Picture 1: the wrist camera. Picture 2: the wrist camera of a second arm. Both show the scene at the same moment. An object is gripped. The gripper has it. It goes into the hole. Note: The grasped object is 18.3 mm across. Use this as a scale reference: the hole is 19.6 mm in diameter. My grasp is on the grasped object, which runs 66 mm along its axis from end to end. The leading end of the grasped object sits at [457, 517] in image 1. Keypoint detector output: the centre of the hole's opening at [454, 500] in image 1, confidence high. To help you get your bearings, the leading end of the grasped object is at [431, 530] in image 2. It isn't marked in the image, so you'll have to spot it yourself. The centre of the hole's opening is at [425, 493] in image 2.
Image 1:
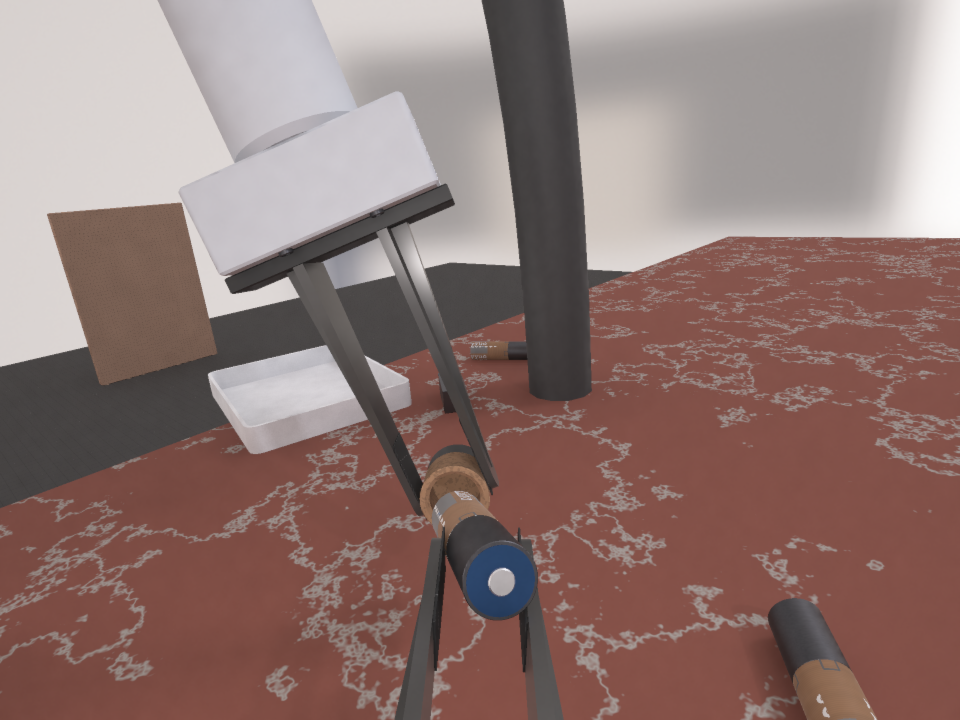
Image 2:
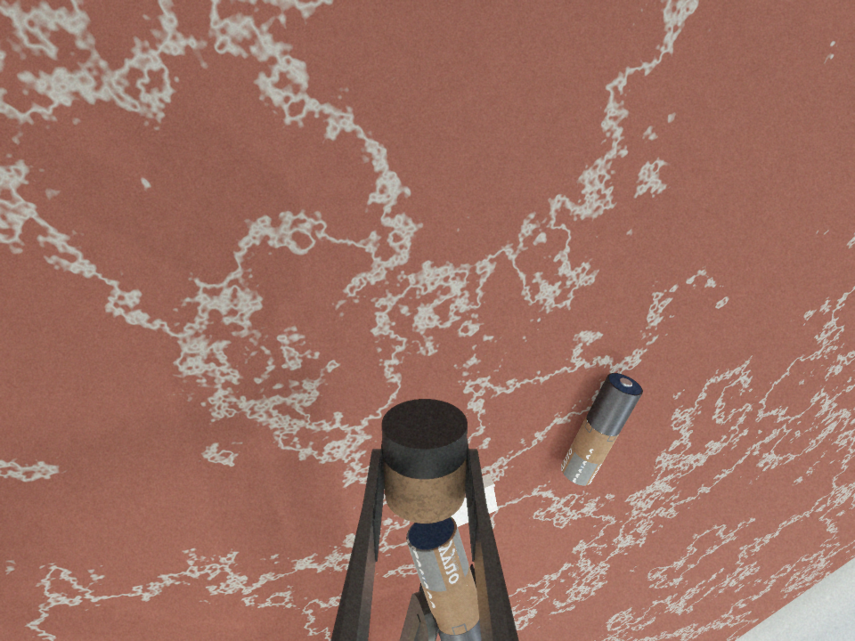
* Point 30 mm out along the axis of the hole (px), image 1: [449, 536]
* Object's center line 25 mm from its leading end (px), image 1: [470, 535]
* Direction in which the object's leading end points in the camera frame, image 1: [-0.19, 0.06, 0.98]
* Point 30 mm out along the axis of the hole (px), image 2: [425, 558]
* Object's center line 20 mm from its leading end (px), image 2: [445, 575]
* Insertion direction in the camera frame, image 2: [0.00, -0.92, -0.39]
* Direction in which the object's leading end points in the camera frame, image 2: [-0.26, -0.92, -0.29]
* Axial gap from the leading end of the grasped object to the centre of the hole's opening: 16.9 mm
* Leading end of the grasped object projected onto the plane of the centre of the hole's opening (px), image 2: [431, 493]
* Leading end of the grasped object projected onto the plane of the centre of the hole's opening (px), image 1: [459, 498]
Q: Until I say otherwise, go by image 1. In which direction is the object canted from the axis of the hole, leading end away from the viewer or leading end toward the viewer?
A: Away
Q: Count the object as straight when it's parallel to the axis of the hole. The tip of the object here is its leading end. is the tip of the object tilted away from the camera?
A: yes
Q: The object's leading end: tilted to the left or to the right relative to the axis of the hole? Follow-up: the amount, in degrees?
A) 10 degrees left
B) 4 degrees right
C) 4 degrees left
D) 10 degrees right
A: A
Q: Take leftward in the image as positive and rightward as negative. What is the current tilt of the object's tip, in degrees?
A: 10°
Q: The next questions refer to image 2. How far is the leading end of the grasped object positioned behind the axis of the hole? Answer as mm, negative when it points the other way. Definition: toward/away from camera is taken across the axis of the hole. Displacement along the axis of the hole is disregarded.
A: 0.1
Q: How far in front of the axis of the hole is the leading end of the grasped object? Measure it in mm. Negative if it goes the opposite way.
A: -0.1
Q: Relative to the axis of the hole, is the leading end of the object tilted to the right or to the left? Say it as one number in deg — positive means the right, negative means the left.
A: -15
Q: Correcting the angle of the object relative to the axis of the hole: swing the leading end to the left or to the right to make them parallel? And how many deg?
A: 15 degrees right
